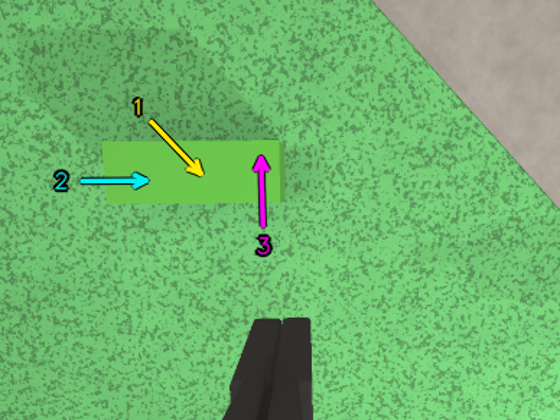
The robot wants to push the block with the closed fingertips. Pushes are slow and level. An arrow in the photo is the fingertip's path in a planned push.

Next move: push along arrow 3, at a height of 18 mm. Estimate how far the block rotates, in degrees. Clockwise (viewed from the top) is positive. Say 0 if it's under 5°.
-31
